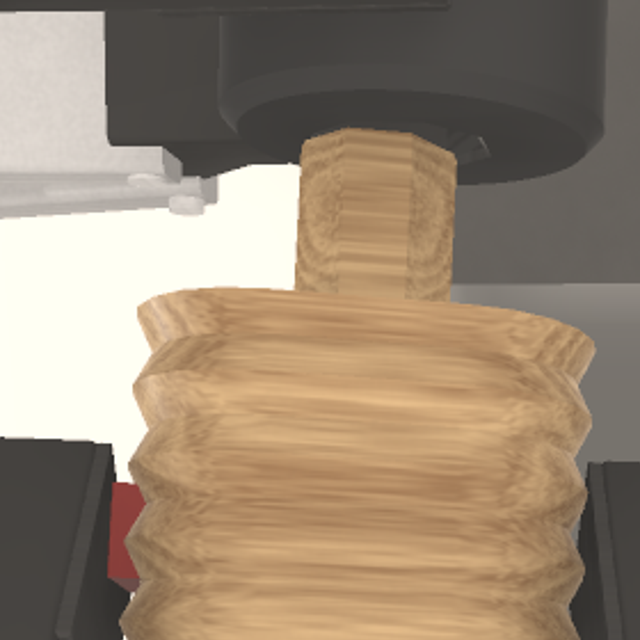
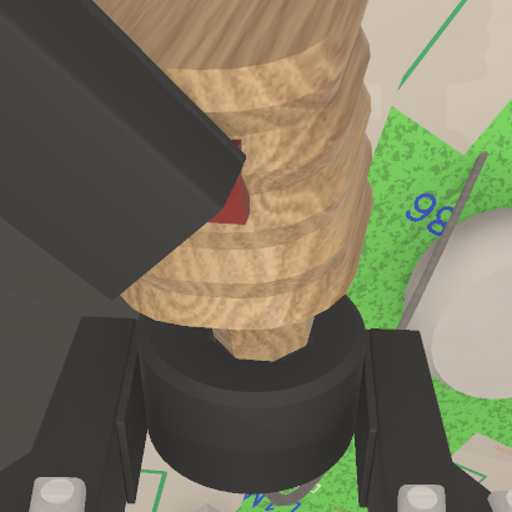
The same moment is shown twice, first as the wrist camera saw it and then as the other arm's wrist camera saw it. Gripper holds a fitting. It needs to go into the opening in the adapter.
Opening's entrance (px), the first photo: (402, 145)
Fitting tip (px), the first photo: (380, 158)
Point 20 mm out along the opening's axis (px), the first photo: (398, 340)
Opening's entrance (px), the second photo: (261, 325)
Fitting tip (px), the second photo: (265, 330)
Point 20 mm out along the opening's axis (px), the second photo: (262, 225)
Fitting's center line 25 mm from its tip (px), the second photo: (246, 199)
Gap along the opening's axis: 1.1 mm
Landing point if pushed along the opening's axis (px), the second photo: (264, 335)
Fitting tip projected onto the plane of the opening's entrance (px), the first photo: (380, 147)
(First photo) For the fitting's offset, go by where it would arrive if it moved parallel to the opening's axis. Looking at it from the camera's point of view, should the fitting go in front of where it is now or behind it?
front
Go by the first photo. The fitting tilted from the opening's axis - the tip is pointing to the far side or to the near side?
Far side
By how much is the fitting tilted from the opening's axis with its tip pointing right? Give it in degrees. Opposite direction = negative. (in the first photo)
2
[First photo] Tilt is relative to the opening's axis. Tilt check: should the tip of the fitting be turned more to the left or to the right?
left
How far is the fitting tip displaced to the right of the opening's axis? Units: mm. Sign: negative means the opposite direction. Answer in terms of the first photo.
-2.3
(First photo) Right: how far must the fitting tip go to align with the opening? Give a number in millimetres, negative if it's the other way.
2.3
